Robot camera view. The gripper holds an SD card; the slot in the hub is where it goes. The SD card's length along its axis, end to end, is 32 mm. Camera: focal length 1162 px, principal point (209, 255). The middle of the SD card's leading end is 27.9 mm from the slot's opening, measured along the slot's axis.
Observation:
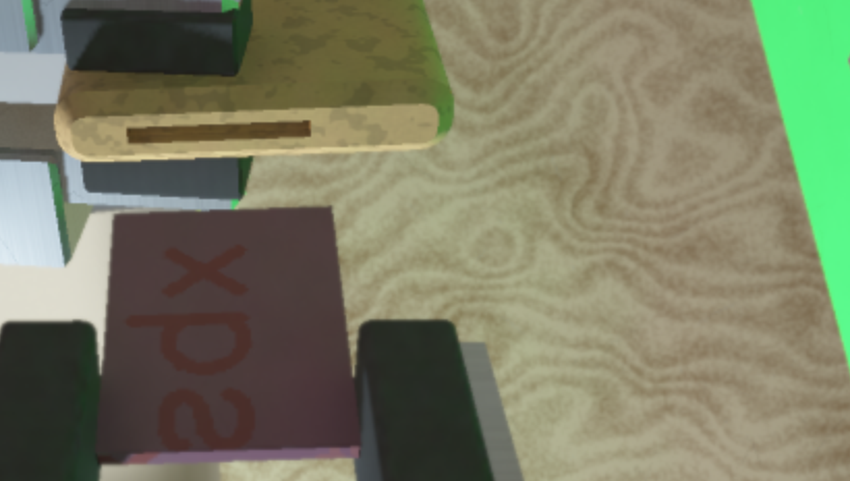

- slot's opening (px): (218, 132)
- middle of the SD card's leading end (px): (222, 215)
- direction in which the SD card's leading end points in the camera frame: [-0.01, -0.71, 0.71]
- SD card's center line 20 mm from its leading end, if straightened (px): (223, 336)
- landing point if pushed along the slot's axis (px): (222, 88)
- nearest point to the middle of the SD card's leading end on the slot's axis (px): (218, 262)

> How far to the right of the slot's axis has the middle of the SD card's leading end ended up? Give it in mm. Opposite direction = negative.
0

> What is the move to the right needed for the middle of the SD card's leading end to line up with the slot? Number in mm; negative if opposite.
0

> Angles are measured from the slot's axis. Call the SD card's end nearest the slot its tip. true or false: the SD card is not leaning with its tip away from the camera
true

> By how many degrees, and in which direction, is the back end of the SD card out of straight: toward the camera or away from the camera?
7°, away from the camera

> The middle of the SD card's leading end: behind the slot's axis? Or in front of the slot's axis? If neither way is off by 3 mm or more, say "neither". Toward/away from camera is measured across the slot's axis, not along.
in front

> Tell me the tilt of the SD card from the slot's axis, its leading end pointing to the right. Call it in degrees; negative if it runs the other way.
-1

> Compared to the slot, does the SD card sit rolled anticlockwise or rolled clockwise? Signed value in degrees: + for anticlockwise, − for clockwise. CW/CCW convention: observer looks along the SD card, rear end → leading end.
-1
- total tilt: 7 degrees
